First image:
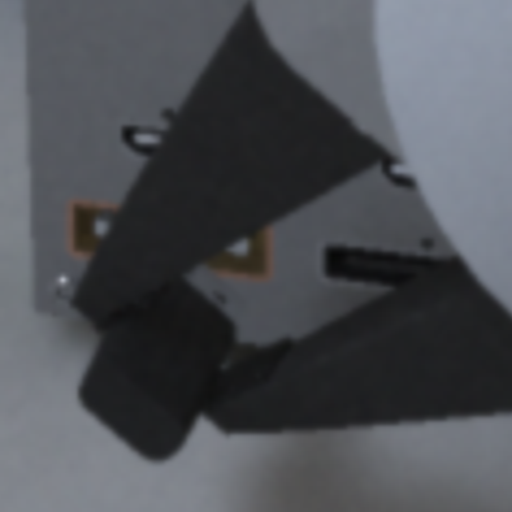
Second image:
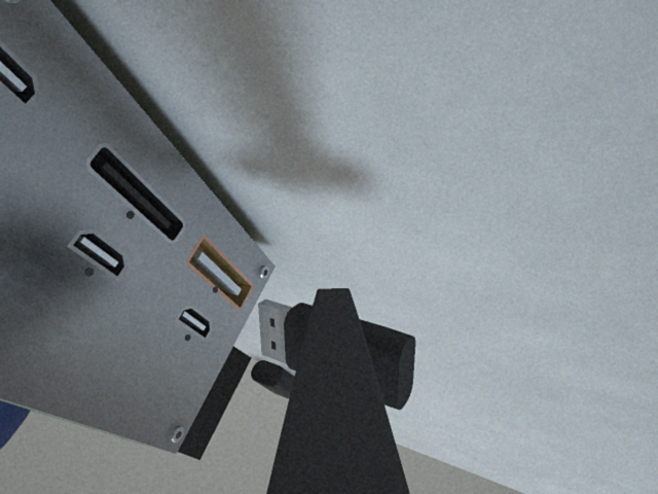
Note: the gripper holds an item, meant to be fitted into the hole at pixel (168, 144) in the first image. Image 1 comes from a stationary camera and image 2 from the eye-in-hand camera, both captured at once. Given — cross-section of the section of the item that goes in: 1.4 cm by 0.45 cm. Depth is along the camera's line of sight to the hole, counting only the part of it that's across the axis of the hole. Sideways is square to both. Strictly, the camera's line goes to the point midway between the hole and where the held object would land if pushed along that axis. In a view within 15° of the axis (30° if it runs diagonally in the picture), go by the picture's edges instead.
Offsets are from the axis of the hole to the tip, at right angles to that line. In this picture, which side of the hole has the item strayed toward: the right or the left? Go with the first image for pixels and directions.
It has strayed toward the right.
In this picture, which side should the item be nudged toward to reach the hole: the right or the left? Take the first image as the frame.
It should be nudged toward the left.
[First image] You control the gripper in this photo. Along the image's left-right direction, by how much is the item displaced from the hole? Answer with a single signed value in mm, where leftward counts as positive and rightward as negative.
-13.5 mm
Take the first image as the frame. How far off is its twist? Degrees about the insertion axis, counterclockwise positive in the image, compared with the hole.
-40
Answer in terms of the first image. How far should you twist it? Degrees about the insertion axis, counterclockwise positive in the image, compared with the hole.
+40
